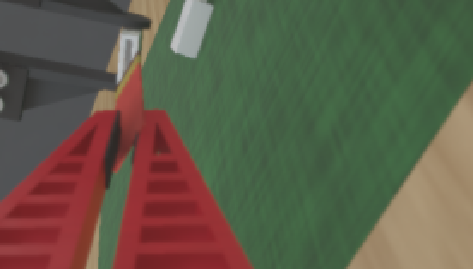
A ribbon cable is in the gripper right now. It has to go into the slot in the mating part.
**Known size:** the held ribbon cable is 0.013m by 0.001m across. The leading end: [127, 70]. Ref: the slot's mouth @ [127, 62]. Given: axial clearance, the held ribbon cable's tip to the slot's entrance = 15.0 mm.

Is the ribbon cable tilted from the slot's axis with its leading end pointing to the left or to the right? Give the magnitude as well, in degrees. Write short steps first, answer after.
Leading end at [127, 70]
50 mm back along its center line: [129, 142]
If it were straight, that would be at [109, 124]
The difference has a component of 19.5 px to the right
At about 4.52 px/mm, that's 19.5 / 4.52 = 4.3 mm
Its tail end leans asin(4.3 / 50) = 5° that way, so its leading end points to the left
=> left, 5 degrees
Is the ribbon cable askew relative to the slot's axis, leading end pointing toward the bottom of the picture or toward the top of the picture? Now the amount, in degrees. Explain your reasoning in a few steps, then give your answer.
Leading end at [127, 70]
50 mm back along its center line: [129, 142]
If it were straight, that would be at [109, 124]
The difference has a component of 18.4 px toward the bottom of the picture
At about 4.28 px/mm, that's 18.4 / 4.28 = 4.3 mm
Its tail end leans asin(4.3 / 50) = 5° that way, so its leading end points toward the top of the picture
=> up, 5 degrees
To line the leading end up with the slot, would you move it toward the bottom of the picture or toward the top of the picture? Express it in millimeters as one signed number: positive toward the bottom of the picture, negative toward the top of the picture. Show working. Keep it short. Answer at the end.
Leading end at [127, 70], slot at [127, 62]
Gap along the axis ≈ 15.0 mm
Pushed straight in, it lands at [131, 58]
Its miss has a component of 4.6 px toward the top of the picture
Scale that way ≈ 3.28 px/mm
Offset = 4.6 / 3.28 = 1.4 mm
=> 1.4
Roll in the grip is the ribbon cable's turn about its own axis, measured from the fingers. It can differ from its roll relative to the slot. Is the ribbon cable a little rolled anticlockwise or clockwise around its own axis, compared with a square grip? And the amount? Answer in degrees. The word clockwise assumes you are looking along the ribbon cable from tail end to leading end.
clockwise, 32 degrees
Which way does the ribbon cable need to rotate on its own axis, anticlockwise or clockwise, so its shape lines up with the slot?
anticlockwise
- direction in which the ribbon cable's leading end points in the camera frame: [-0.11, -0.39, 0.91]
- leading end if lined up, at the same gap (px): [123, 75]
